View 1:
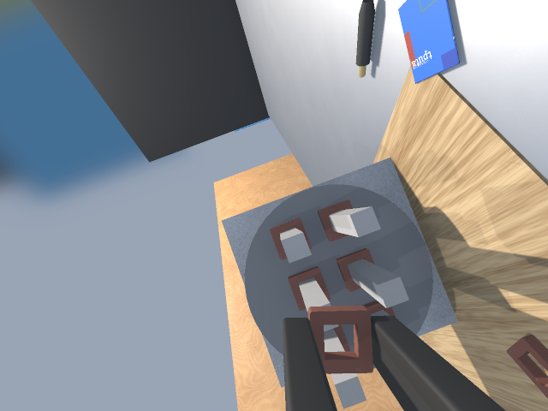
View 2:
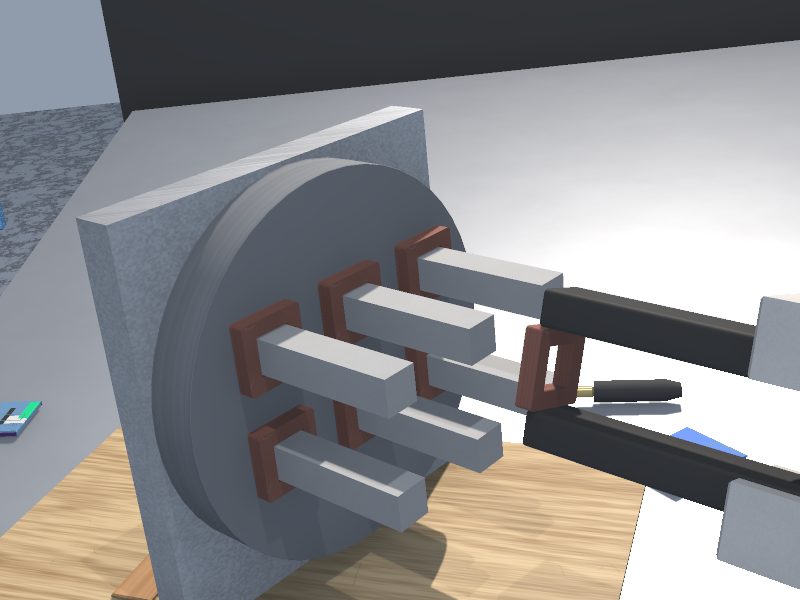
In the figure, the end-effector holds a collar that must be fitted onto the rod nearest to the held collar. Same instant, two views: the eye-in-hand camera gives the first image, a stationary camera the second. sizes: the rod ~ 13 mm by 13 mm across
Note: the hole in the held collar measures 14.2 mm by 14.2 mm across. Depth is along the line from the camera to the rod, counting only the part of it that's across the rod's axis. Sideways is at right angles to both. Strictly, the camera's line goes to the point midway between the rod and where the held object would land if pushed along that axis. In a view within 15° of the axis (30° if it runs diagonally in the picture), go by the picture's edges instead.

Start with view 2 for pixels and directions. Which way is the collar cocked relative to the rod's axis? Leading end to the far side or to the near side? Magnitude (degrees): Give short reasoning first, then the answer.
If it were straight, the collar would be seen about 59° from end-on
It's seen about 59° from end-on
Its tail end leans 59 - 59 = 0°
=> 0°

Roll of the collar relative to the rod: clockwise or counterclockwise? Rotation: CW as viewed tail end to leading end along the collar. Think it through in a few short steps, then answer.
Across its leading end, its midline runs from (537, 402) to (549, 322)
Matched to the rod, that would run from (544, 399) to (541, 325)
So it's rolled about 19° clockwise
=> Clockwise

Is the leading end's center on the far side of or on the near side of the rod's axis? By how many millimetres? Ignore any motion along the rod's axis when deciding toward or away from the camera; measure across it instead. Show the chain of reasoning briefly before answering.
View 2: leading end at (543, 363), rod at (482, 340)
View 1: leading end at (337, 335), rod at (322, 318)
Let g be the gap along the axis, d the offset away from view 2's camera, and s the offset downward in view 2
s ≈ 2.0 mm
In view 2 it looks 19.8 mm out along the axis: 0.82 g + 0.57 d = 19.8
In view 1 it looks 8.3 mm out along the axis: 0.4 g - 0.75 d + 0.53 s = 8.3
Solving: g = 22.5 mm, d = 2.4 mm
=> 2.4 mm to the far side
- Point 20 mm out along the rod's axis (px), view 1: (331, 336)
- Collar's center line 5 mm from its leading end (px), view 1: (340, 340)
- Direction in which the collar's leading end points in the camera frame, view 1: [0.02, 0.06, 1.00]
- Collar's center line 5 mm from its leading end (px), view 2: (556, 366)
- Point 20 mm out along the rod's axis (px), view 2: (534, 353)
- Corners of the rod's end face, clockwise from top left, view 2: (469, 329), (493, 314), (496, 350), (472, 366)
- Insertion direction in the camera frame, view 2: [-0.75, -0.19, 0.63]
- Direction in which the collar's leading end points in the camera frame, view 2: [-0.75, -0.19, 0.63]
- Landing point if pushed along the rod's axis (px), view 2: (485, 347)
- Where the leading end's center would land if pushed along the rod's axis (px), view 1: (327, 315)

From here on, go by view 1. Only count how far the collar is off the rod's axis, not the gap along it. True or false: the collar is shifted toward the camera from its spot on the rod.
True

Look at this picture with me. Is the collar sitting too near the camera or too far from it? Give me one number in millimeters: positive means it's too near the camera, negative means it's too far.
+0.7 mm
